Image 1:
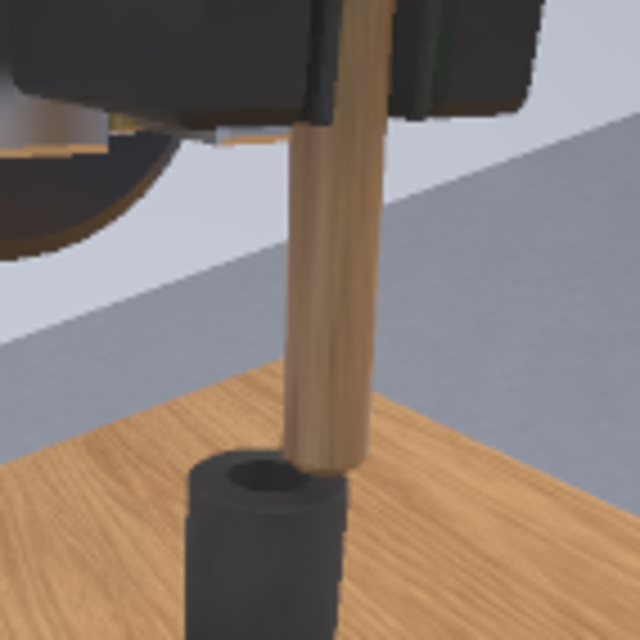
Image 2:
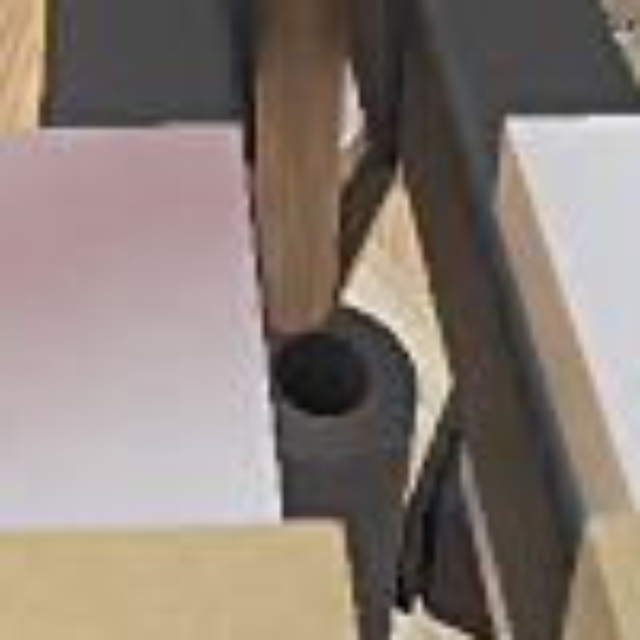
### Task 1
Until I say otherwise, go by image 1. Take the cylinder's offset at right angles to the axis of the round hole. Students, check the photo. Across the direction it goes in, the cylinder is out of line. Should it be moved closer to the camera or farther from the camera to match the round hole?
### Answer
Farther
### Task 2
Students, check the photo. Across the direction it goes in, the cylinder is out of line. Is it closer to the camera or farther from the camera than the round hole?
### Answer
Closer
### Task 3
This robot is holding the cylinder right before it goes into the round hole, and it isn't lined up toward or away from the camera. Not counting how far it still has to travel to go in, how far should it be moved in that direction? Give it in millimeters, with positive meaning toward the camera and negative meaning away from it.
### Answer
-3 mm
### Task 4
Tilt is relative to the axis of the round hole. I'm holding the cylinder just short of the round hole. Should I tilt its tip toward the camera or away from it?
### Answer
Away from the camera.
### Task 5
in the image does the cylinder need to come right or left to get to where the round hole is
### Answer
left
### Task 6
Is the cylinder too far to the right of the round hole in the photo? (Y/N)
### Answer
Y
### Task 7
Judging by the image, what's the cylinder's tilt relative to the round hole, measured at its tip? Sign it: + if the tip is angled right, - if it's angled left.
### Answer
2°
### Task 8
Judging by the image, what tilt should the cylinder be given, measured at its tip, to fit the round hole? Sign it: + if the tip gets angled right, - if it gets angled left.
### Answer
-2°
